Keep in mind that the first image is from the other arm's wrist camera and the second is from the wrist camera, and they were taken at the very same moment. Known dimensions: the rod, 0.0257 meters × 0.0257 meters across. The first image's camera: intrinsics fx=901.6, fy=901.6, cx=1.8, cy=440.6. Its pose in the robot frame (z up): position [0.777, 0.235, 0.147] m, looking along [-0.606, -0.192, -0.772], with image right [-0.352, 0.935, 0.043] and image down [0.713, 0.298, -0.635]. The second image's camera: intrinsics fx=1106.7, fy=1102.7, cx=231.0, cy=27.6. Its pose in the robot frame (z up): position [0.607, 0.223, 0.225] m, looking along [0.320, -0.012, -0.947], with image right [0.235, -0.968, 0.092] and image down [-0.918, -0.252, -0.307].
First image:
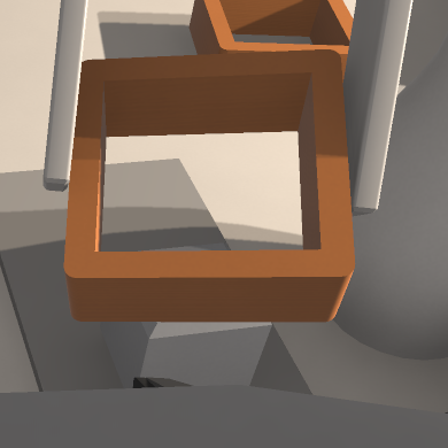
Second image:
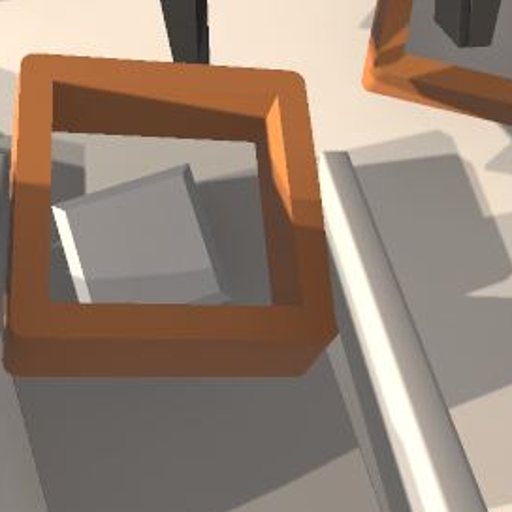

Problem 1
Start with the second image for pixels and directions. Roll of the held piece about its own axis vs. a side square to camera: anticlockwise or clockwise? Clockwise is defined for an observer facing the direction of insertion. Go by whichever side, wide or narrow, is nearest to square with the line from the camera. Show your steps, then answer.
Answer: Across its bottom, its midline runs from (7, 229) to (294, 238)
Square to the camera, that would run from (20, 181) to (290, 287)
So it's rolled about 22° anticlockwise
=> anticlockwise
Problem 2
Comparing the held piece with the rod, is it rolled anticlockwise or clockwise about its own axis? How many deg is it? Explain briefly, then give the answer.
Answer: Across its bottom, its midline runs from (7, 229) to (294, 238)
Matched to the rod, that would run from (13, 270) to (284, 201)
So it's rolled about 17° clockwise
=> clockwise, 17°
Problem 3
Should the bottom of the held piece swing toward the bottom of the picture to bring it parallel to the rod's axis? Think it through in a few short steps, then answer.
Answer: Bottom at (155, 234)
10 mm back along its center line: (166, 205)
If it were straight, that would be at (157, 225)
The difference has a component of 21.1 px toward the top of the picture
At about 6.53 px/mm, that's 21.1 / 6.53 = 3.2 mm
Its upper end leans asin(3.2 / 10) = 19° that way, so its bottom points toward the bottom of the picture
=> no
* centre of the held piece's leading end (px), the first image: (200, 212)
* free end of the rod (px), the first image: (191, 281)
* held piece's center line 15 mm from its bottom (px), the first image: (205, 161)
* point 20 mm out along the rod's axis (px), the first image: (213, 198)
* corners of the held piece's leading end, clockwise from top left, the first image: (82, 117), (324, 109), (336, 323), (69, 322)
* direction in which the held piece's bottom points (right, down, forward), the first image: [0.14, 0.36, 0.92]
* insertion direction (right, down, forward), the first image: [-0.04, 0.63, 0.77]
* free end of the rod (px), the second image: (142, 251)
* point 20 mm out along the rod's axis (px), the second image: (144, 236)
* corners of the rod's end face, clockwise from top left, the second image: (64, 211), (182, 174), (220, 291), (100, 331)
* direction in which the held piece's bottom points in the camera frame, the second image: [-0.23, 0.59, 0.77]
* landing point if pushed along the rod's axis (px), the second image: (152, 246)
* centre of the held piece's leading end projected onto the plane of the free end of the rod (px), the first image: (182, 282)
